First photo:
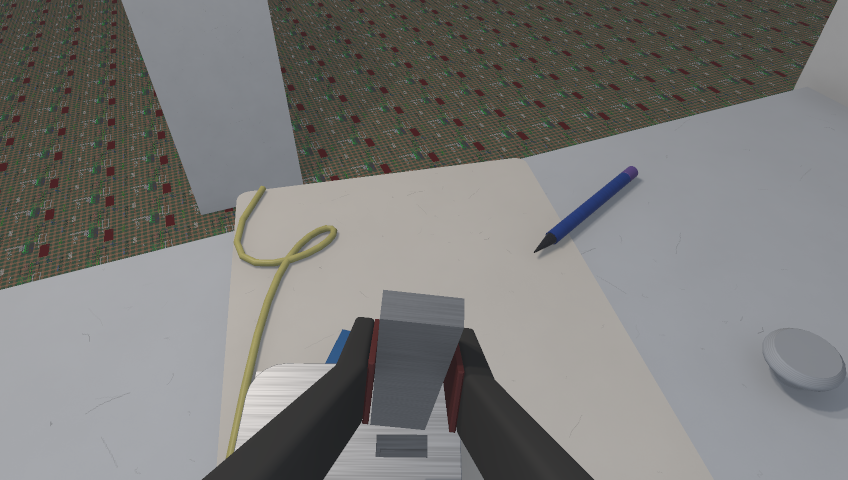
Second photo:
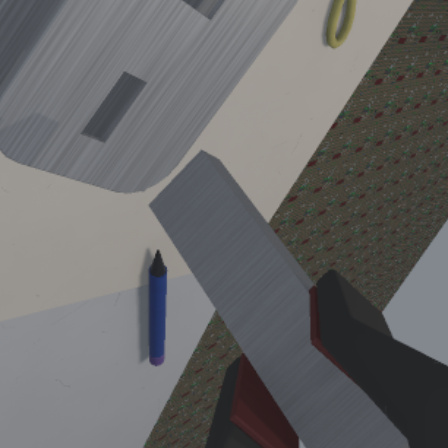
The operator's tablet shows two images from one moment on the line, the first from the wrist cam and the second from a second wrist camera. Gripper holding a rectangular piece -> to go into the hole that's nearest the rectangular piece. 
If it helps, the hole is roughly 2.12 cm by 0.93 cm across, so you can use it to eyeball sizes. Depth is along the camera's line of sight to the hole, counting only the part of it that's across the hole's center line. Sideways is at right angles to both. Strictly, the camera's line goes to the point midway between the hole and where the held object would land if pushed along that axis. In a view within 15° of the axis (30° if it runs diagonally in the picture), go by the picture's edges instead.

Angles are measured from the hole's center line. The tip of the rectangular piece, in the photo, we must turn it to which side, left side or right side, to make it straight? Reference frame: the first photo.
right

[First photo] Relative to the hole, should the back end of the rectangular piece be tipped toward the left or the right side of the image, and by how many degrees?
Toward the left side, 6 degrees

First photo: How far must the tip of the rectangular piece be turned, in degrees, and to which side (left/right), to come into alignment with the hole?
6 degrees, right

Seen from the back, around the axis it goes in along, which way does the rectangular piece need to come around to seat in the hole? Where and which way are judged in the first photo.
Counterclockwise

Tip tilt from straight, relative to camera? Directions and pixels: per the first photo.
4° away from the camera.
